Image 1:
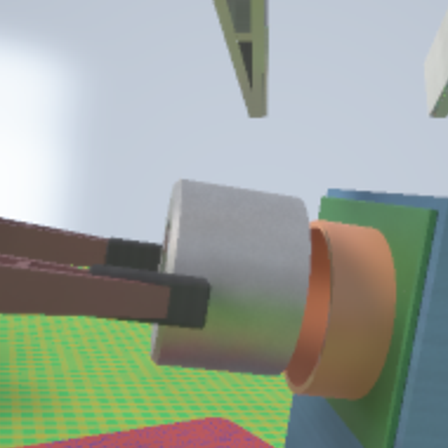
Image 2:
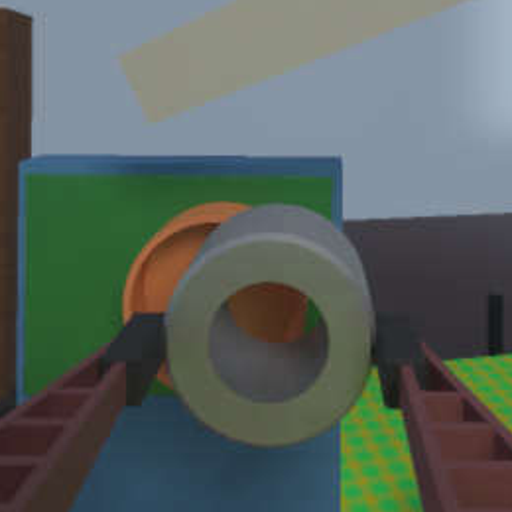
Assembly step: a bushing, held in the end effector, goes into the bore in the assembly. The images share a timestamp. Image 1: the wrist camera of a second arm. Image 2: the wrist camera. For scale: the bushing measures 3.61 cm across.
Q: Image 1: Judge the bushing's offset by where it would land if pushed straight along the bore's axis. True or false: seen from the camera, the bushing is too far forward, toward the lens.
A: True

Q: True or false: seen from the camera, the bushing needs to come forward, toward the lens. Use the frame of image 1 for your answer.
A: False
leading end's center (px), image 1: (283, 285)
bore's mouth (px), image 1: (303, 305)
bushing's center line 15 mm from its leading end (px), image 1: (209, 276)
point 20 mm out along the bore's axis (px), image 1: (217, 295)
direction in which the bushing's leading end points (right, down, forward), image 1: [0.97, 0.13, 0.19]
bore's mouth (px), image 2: (214, 306)
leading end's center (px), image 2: (277, 293)
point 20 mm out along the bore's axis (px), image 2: (199, 345)
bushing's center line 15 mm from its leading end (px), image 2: (272, 321)
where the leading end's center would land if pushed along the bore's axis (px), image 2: (279, 279)
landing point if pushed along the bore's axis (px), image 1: (325, 291)

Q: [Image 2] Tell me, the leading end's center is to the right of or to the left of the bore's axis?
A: right

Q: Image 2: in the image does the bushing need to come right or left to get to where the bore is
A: left

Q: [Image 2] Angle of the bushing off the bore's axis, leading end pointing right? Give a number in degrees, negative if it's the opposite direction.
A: 0
